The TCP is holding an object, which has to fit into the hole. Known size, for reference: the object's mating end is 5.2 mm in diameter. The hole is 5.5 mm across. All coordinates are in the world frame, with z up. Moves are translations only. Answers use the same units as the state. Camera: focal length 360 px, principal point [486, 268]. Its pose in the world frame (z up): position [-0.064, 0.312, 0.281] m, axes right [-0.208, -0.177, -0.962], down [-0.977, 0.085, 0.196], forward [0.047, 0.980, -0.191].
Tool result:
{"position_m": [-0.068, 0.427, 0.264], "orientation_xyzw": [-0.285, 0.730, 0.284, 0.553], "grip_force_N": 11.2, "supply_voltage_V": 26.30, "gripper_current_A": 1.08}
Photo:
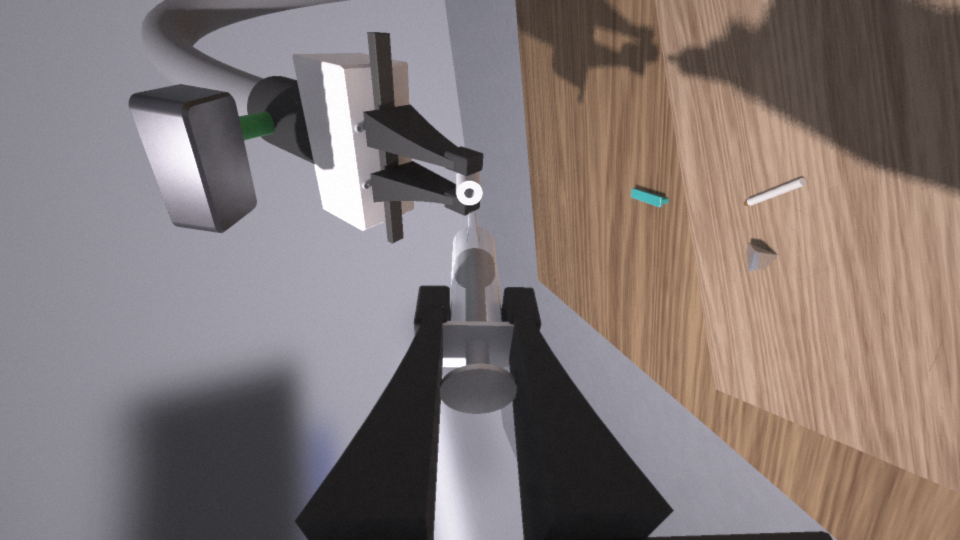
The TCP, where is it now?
[-0.068, 0.427, 0.264]
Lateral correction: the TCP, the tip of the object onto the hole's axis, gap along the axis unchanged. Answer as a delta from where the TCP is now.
[0.001, -0.001, 0.001]
